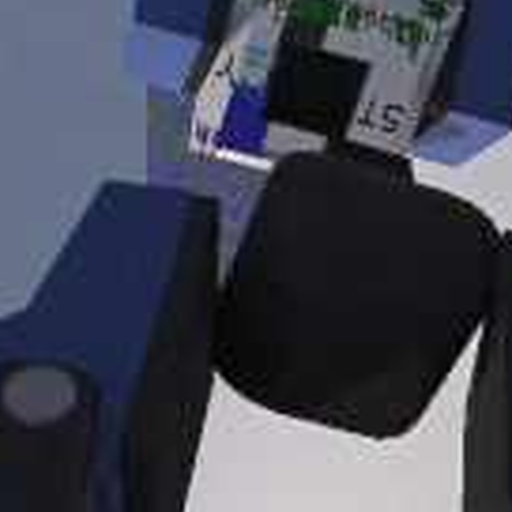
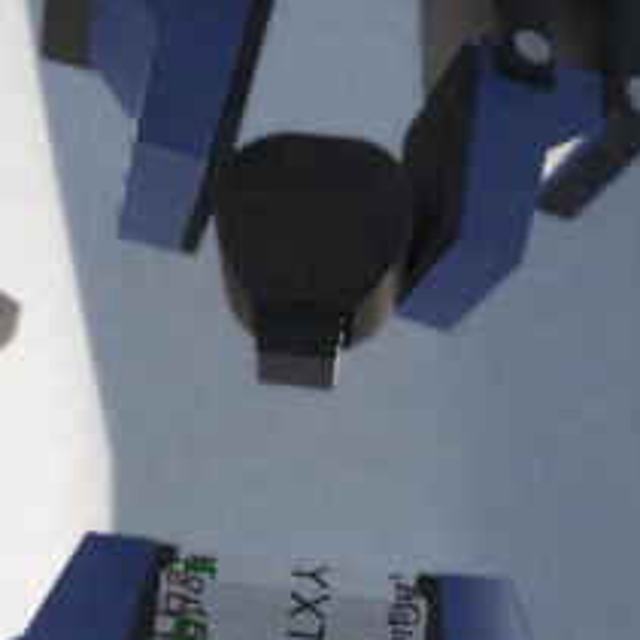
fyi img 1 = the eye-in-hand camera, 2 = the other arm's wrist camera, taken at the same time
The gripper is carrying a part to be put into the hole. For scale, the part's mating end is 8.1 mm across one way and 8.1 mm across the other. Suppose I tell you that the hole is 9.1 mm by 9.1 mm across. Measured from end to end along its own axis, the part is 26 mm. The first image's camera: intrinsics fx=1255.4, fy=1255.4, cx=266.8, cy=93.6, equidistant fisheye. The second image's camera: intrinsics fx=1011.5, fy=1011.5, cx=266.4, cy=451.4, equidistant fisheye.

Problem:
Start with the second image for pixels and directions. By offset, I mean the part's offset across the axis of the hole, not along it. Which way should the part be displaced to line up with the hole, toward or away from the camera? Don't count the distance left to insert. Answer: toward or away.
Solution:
away
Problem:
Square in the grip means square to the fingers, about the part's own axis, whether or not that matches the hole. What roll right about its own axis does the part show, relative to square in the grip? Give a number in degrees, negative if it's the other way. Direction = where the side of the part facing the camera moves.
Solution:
-15.7
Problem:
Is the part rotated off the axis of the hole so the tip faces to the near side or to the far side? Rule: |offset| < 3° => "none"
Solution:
Near side
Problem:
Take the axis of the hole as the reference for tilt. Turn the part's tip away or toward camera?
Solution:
away
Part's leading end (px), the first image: (355, 177)
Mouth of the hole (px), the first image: (315, 91)
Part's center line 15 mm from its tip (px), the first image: (351, 288)
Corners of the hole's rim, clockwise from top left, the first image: (287, 41), (369, 65), (342, 139), (262, 116)
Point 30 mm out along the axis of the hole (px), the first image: (322, 238)
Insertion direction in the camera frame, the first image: [0.01, -0.42, 0.91]
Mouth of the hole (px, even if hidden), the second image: (304, 569)
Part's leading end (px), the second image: (296, 372)
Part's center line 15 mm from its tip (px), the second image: (312, 244)
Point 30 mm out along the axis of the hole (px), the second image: (336, 280)
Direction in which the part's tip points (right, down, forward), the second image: [-0.13, 0.94, -0.32]
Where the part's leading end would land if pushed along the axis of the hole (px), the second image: (273, 565)
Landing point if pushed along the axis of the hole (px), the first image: (346, 89)
